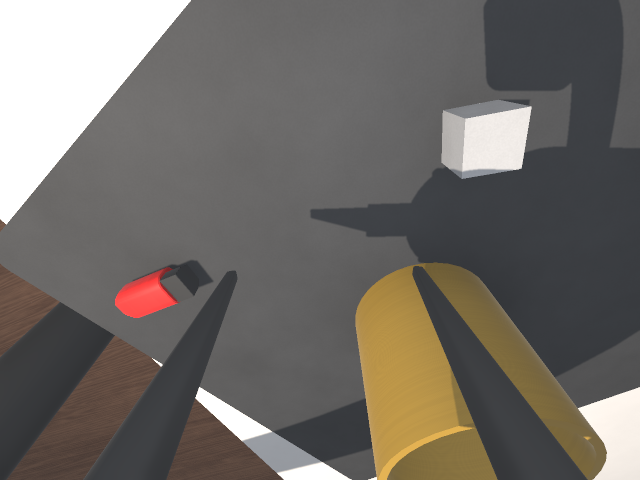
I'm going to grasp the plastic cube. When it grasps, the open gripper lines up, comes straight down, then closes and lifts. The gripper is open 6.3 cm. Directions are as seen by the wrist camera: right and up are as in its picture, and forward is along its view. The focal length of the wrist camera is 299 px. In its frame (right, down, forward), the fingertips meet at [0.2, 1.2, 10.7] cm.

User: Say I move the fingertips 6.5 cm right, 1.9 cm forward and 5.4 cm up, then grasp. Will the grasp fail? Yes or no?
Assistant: No

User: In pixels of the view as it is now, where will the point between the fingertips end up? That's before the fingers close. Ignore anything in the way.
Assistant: [477, 140]

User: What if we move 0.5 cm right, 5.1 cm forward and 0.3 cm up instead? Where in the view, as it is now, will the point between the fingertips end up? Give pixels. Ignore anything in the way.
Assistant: [332, 256]

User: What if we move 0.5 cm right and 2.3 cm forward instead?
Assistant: [334, 267]

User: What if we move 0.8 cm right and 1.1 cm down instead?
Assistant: [347, 302]

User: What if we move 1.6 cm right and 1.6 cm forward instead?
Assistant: [362, 268]

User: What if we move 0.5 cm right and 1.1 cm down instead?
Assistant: [339, 303]

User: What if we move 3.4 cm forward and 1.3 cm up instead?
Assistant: [323, 238]

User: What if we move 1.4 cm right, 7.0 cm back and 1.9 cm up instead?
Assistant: [445, 178]

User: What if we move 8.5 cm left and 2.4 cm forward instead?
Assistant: [129, 266]
